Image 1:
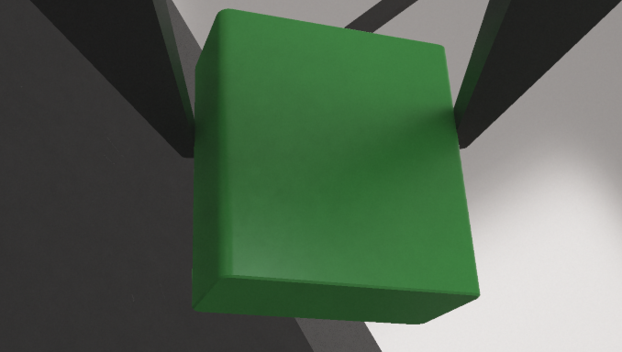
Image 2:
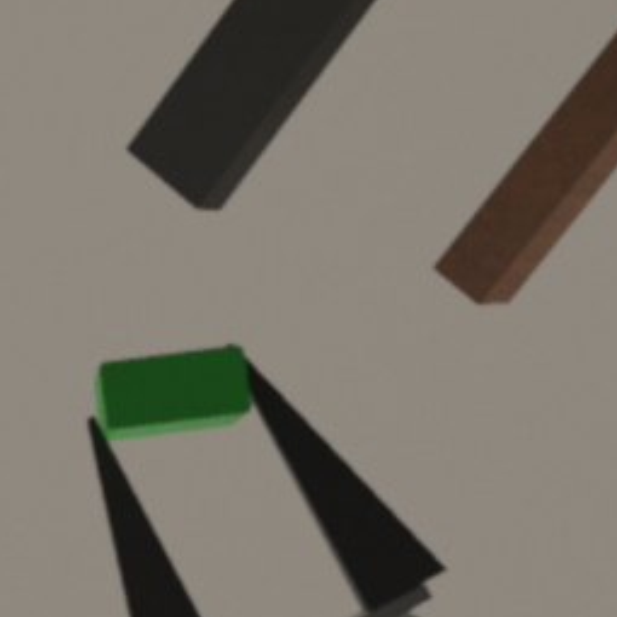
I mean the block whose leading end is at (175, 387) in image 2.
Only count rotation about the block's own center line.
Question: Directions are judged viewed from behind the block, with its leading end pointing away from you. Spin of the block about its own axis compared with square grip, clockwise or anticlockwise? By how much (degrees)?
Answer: Anticlockwise, 20°

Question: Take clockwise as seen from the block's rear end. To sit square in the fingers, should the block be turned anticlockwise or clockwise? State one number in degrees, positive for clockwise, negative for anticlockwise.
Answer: +20

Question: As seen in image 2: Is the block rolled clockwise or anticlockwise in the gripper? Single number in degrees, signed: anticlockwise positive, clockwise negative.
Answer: -20

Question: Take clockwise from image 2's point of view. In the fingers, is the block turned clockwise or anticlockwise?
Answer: Clockwise
